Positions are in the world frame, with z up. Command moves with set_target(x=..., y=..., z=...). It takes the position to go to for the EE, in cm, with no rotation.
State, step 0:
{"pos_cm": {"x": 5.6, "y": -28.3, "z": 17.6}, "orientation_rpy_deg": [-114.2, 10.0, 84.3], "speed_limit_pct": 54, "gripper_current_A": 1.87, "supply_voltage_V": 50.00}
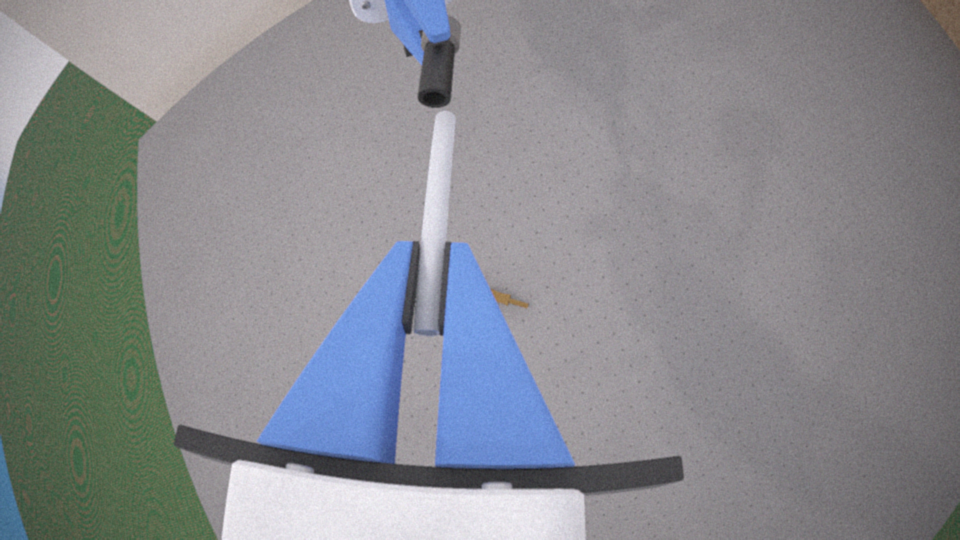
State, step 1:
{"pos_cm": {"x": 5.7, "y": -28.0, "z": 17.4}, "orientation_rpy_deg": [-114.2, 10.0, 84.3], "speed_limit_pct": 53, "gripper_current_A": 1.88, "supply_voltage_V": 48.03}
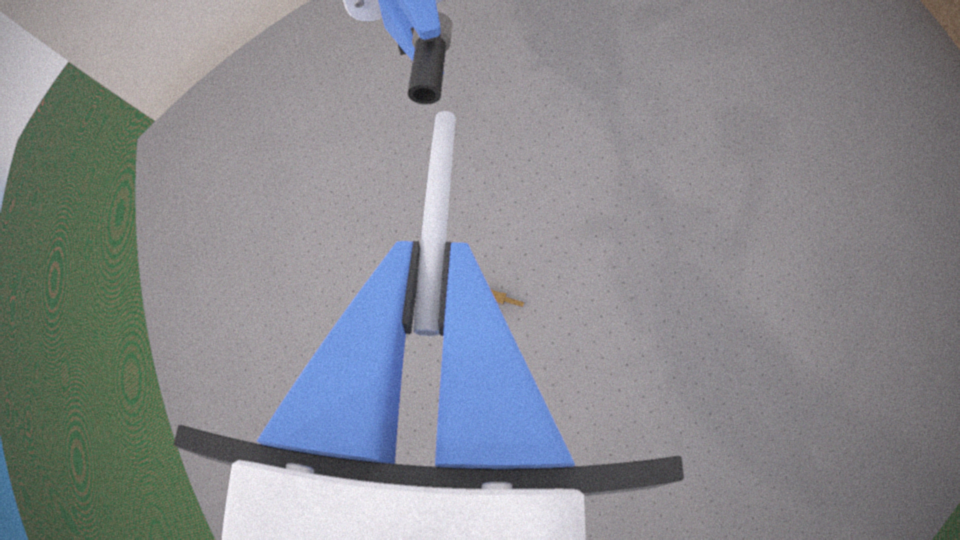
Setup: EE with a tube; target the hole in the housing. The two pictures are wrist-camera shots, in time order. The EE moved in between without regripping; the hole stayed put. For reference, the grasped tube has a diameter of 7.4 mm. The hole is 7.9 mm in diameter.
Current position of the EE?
{"x": 5.7, "y": -28.0, "z": 17.4}
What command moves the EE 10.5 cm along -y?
set_target(x=5.7, y=-38.5, z=17.4)
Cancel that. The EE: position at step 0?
{"x": 5.6, "y": -28.3, "z": 17.6}
